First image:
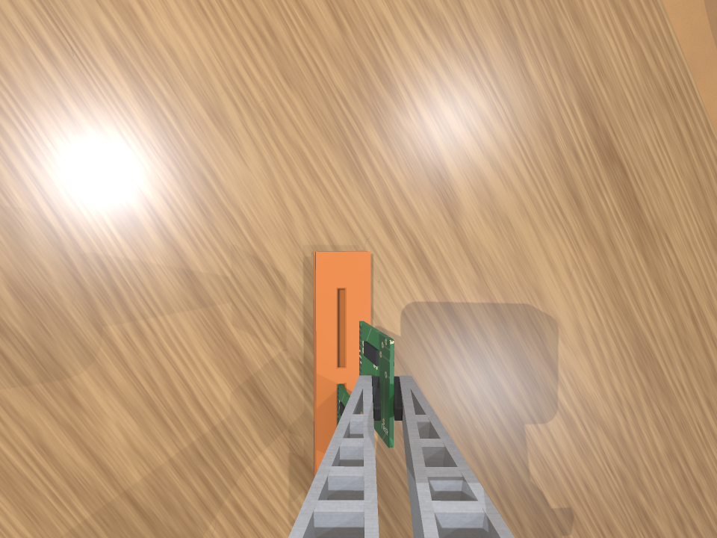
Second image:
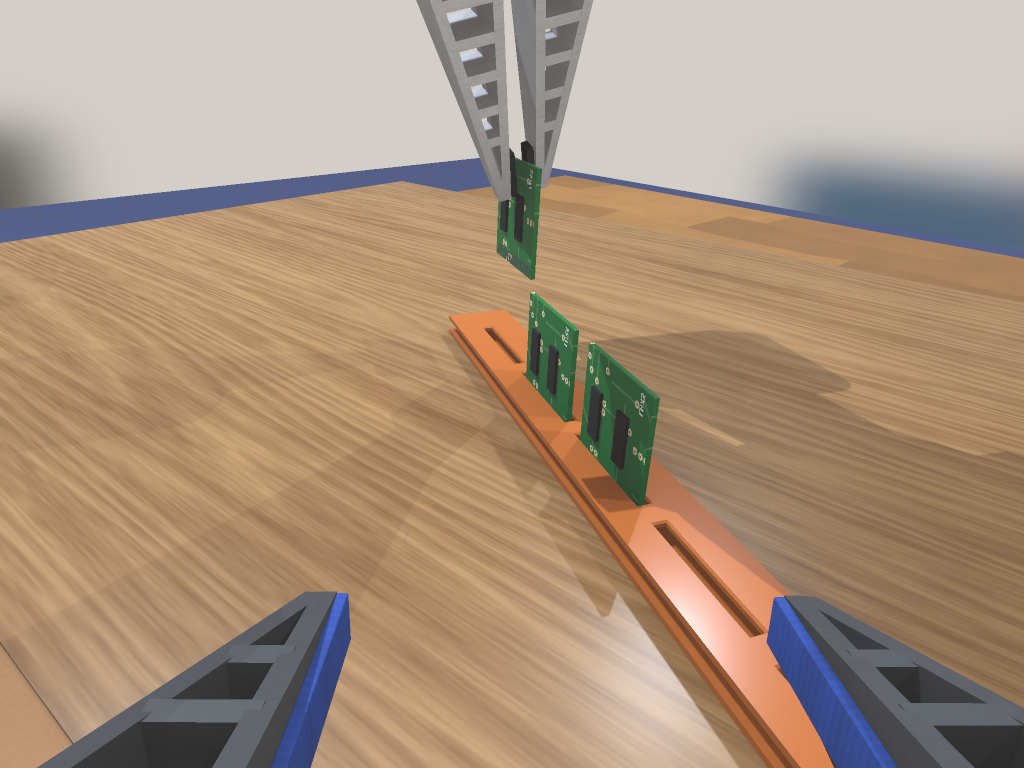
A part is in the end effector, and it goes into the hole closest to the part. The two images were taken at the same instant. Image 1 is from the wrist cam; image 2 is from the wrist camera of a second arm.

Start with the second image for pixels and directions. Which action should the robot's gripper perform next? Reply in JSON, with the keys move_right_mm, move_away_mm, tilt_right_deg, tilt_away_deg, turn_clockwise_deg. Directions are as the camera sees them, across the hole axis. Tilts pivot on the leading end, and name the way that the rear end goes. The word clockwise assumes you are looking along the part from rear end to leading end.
{"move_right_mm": -3.2, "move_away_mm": 7.2, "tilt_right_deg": -1, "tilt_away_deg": 0, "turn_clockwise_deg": 0}
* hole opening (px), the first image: (341, 328)
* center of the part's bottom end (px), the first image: (361, 364)
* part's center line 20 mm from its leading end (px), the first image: (377, 380)
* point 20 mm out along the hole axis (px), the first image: (352, 337)
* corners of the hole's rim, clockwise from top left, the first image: (337, 288), (345, 288), (345, 367), (337, 367)
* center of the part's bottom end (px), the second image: (514, 265)
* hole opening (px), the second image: (502, 343)
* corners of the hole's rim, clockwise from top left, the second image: (483, 327), (492, 326), (524, 362), (514, 363)
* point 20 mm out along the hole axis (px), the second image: (504, 292)
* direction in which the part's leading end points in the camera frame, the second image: [-0.05, 0.90, 0.43]
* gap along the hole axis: 32.2 mm
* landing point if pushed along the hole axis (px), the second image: (511, 351)
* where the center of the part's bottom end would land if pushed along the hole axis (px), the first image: (342, 345)

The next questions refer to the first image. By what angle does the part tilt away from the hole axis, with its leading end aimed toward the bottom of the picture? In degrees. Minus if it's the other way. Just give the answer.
0

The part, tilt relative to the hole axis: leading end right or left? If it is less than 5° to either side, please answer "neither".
neither
